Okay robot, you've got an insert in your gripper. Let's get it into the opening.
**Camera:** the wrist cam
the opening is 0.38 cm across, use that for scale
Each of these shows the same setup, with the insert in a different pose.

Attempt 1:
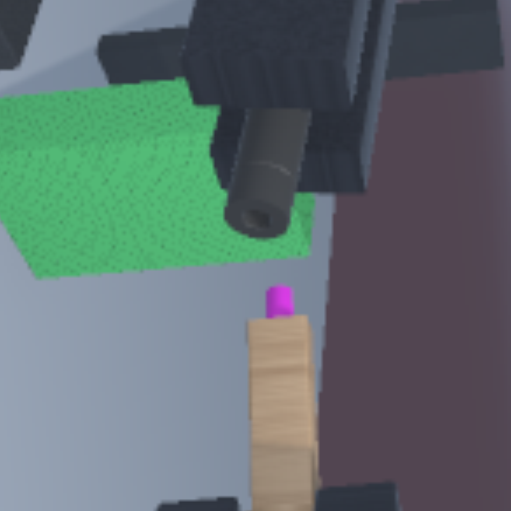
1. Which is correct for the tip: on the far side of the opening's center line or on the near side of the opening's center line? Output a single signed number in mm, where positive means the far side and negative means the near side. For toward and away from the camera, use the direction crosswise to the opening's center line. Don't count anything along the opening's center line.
1
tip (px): [279, 290]
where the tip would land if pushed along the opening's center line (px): [290, 232]
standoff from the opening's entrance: 10 mm

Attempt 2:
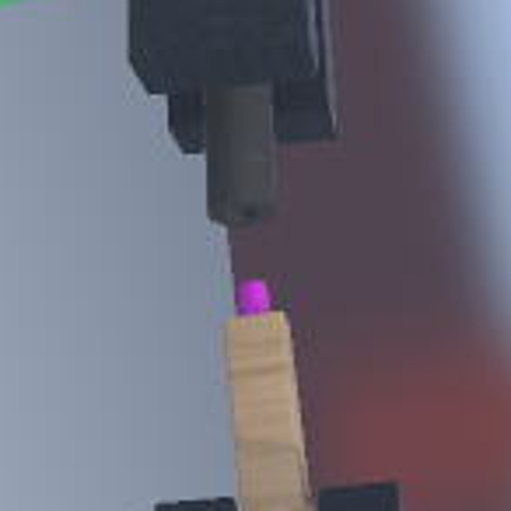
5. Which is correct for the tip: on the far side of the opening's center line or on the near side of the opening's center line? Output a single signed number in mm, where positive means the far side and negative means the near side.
3
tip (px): [252, 285]
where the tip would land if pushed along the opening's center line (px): [249, 221]
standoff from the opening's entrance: 9 mm

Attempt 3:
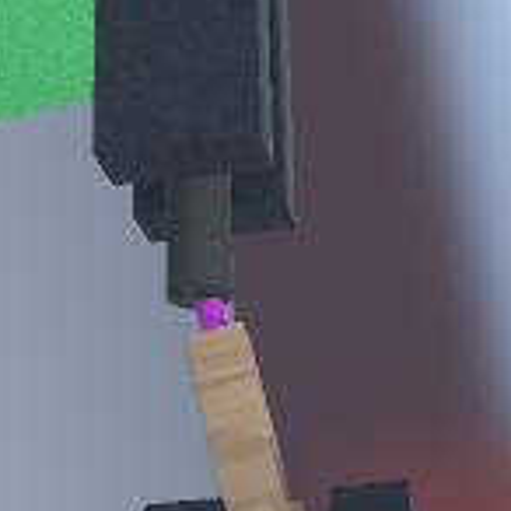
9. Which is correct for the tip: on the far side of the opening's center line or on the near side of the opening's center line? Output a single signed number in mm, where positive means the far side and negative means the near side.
-5
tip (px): [208, 304]
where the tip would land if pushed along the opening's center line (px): [208, 283]
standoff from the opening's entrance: 3 mm

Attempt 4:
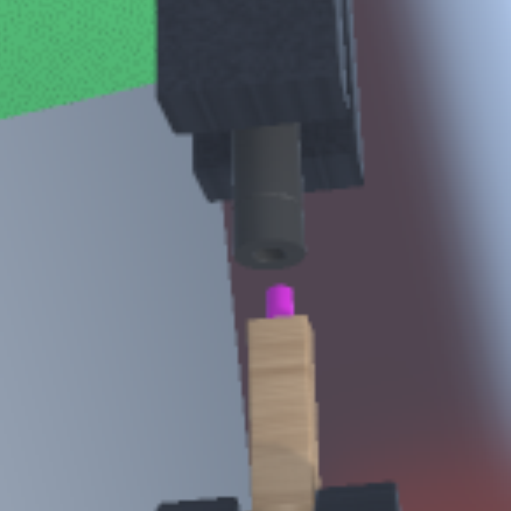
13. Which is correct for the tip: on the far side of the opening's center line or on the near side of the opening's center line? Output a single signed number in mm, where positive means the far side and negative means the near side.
8
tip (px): [279, 290]
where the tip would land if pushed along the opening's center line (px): [278, 282]
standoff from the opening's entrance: 1 mm

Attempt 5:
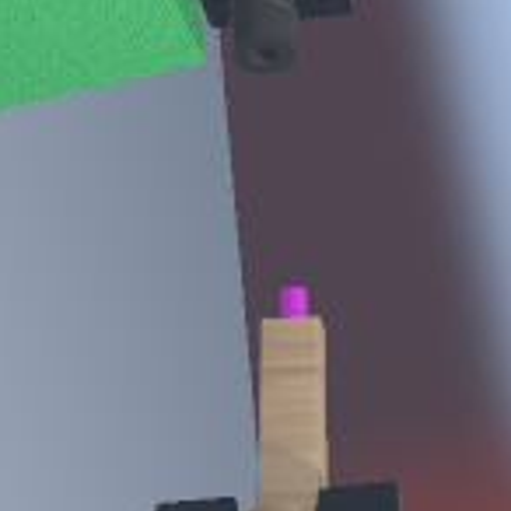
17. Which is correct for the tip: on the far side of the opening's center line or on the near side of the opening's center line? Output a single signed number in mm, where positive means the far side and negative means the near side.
4
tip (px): [293, 291]
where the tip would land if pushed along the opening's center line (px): [286, 72]
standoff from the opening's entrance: 35 mm

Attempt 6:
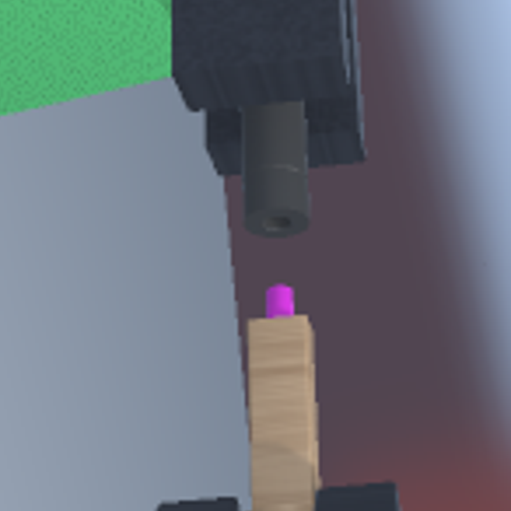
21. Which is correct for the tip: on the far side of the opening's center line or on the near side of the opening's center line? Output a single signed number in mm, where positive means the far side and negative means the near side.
0
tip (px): [279, 290]
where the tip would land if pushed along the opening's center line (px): [276, 223]
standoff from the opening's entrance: 10 mm

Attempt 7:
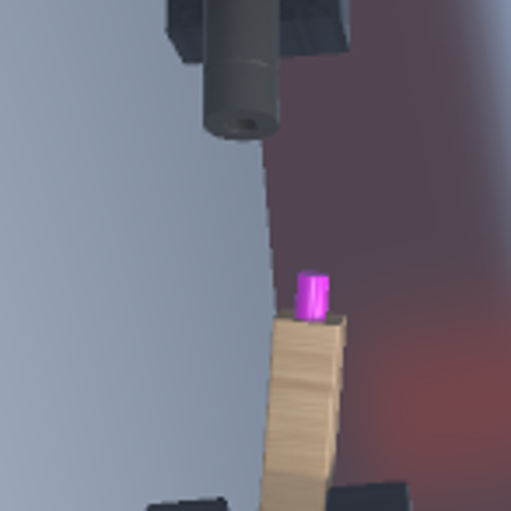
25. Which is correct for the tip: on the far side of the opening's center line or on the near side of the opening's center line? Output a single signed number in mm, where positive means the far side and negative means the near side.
-1
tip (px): [313, 274]
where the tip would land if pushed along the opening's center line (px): [310, 122]
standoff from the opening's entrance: 19 mm

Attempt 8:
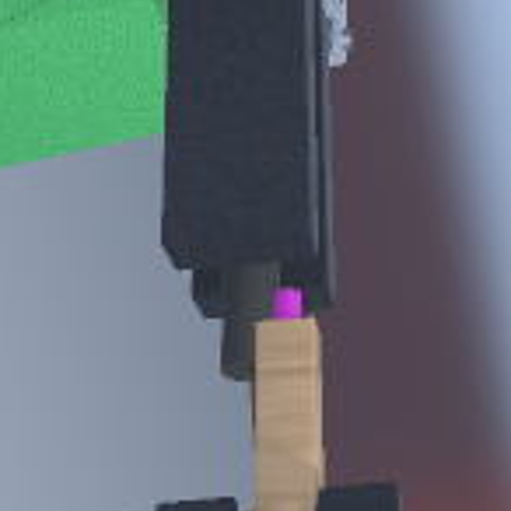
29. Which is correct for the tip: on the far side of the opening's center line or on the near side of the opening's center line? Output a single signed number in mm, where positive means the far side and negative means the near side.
-28
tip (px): [287, 294]
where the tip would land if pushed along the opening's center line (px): [287, 293]
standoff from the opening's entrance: 0 mm
